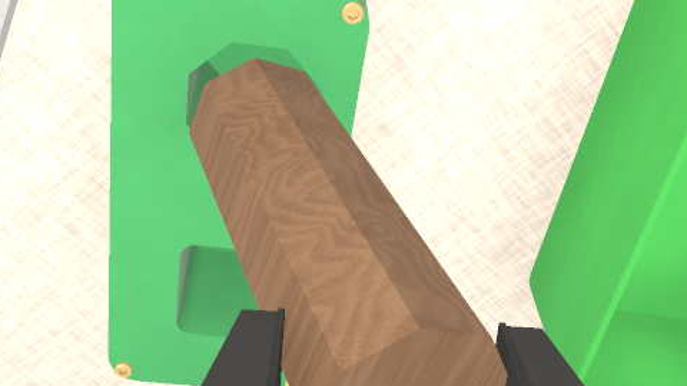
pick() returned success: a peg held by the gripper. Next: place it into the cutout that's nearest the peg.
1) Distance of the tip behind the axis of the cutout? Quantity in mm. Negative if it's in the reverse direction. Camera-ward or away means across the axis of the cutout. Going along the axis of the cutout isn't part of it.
-2.0
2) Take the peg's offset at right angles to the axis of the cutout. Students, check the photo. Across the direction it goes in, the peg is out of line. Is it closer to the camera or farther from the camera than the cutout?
Closer
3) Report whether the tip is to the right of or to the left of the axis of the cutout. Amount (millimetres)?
right, 1.8 mm
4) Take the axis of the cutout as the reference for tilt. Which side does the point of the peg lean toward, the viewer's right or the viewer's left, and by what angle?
The viewer's left, 16°
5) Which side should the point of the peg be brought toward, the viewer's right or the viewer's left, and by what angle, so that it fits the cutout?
The viewer's right, 16°
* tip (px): (258, 123)
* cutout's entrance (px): (253, 107)
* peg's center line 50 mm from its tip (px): (306, 211)
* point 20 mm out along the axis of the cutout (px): (250, 138)
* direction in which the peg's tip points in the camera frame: [-0.32, -0.54, 0.78]
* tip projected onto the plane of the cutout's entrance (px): (260, 102)
